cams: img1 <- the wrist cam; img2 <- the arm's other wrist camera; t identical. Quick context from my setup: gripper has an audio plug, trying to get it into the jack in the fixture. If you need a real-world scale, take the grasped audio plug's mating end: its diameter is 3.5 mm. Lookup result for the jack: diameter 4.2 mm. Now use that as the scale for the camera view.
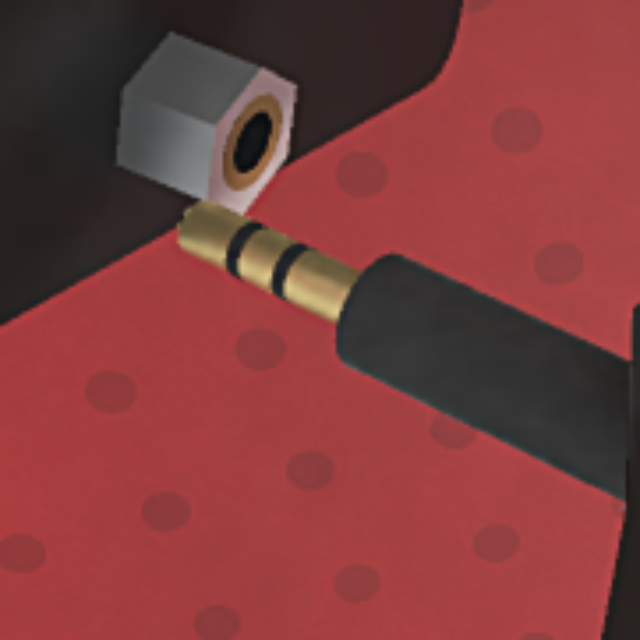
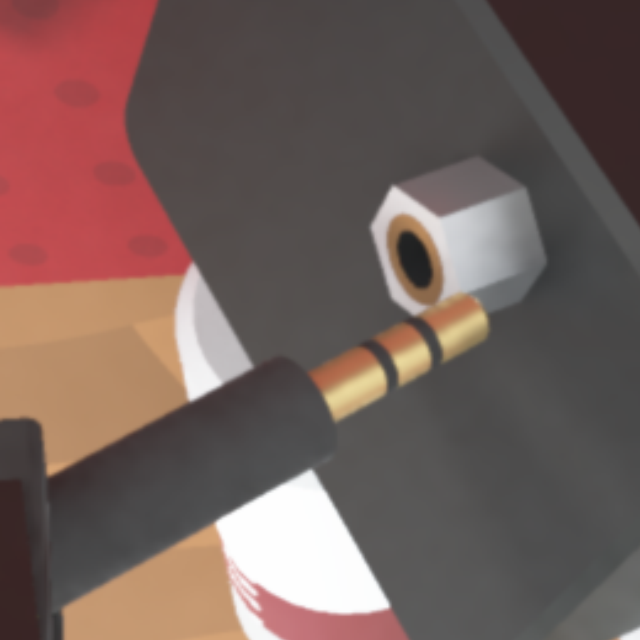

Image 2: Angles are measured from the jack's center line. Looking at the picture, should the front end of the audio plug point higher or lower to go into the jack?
lower
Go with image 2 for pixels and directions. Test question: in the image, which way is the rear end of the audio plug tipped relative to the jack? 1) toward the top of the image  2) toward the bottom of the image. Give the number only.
2
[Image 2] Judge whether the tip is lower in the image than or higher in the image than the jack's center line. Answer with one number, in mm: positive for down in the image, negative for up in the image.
5
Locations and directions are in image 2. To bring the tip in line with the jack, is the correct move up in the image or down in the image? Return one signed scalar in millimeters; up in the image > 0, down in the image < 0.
5
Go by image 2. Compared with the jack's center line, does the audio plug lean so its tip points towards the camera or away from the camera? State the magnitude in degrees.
away, 1°
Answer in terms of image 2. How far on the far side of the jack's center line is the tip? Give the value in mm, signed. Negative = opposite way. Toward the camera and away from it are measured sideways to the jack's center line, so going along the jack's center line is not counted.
-5
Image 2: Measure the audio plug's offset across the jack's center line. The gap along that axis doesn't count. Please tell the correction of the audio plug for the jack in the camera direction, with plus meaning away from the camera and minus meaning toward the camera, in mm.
+5 mm
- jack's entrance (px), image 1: (252, 142)
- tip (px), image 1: (191, 223)
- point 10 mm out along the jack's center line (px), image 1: (389, 197)
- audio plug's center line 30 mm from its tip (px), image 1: (602, 419)
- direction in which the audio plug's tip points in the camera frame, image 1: [-0.85, -0.37, 0.37]
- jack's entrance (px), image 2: (414, 259)
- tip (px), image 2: (475, 313)
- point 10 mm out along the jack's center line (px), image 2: (286, 306)
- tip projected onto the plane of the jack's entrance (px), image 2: (479, 311)
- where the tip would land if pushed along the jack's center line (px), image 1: (187, 221)
